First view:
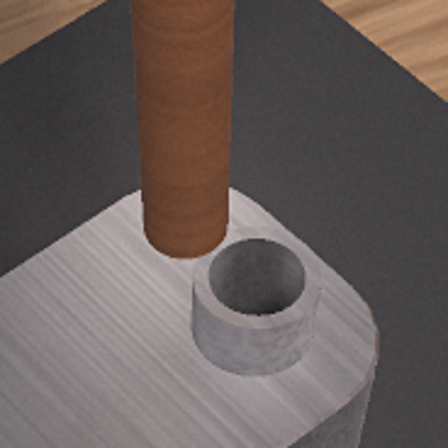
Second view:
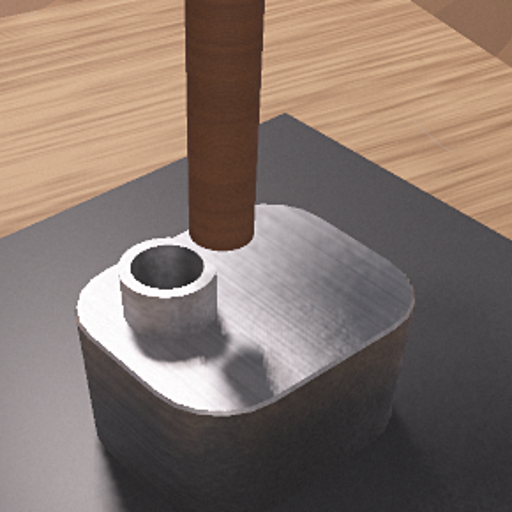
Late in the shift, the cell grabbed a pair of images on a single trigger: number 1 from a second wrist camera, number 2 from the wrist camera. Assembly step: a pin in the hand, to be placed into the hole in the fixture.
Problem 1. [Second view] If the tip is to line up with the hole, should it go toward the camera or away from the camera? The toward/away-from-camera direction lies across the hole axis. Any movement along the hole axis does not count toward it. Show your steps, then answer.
The second view: tip at [221, 233], hole at [167, 266]
The first view: tip at [185, 224], hole at [257, 276]
Let g be the gap along the axis, d the offset away from the second view's camera, and s the offset to the right in the second view
s ≈ 7.5 mm
In the second view it looks 3.7 mm out along the axis: 0.84 g + 0.55 d - 0.02 s = 3.7
In the first view it looks 4.2 mm out along the axis: 0.71 g - 0.69 d - 0.09 s = 4.2
Solving: g = 5.5 mm, d = -1.4 mm
So: Away
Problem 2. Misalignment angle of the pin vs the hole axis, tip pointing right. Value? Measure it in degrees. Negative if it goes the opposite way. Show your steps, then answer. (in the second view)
Tip at [221, 233]
20 mm back along its center line: [223, 61]
If it were straight, that would be at [220, 63]
The difference has a component of 4.0 px right
At about 8.92 px/mm, that's 4.0 / 8.92 = 0.4 mm
Its back end leans asin(0.4 / 20) = 1° that way, so its tip points left
So: -1
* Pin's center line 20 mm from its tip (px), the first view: [182, 29]
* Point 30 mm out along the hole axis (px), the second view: [149, 12]
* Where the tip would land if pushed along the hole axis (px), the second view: [221, 271]
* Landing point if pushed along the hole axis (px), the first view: [185, 269]
